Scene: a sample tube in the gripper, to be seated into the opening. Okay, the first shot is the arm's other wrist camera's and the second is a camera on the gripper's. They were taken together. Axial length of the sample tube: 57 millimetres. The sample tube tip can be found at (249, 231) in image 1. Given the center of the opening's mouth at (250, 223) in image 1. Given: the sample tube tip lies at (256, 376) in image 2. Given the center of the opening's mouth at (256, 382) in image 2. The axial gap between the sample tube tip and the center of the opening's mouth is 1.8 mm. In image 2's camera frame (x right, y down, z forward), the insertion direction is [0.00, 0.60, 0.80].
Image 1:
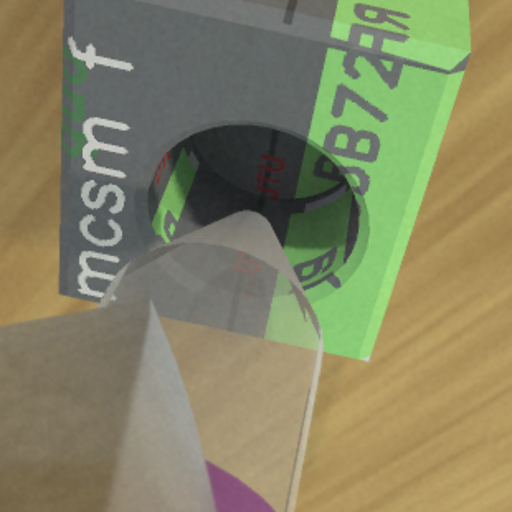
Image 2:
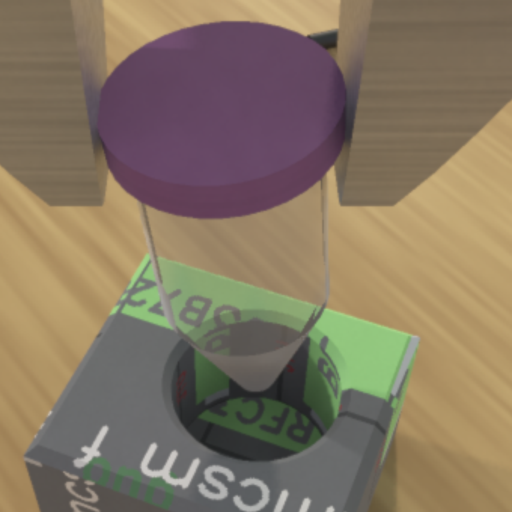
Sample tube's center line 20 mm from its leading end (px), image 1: (214, 326)
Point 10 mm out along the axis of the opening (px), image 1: (237, 272)
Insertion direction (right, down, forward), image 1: [0.12, -0.61, 0.78]
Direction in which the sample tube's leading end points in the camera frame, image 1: [0.14, -0.52, 0.84]
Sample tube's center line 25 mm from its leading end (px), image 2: (242, 274)
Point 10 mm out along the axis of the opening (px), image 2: (258, 345)
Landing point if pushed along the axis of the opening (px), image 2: (256, 382)
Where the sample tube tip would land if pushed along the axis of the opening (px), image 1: (251, 222)
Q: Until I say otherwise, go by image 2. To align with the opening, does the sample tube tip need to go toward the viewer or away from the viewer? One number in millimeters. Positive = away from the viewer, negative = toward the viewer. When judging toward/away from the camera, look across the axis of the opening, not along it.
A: 0
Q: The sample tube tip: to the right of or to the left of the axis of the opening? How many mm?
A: 0 mm
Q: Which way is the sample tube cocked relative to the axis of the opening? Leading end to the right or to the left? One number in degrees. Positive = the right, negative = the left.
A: 6
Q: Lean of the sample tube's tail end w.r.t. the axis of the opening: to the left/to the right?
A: Left
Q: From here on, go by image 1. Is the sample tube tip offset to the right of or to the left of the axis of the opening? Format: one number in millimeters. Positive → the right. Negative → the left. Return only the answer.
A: 0
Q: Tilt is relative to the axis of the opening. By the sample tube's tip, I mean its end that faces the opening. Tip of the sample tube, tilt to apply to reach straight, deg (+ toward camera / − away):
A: 5°
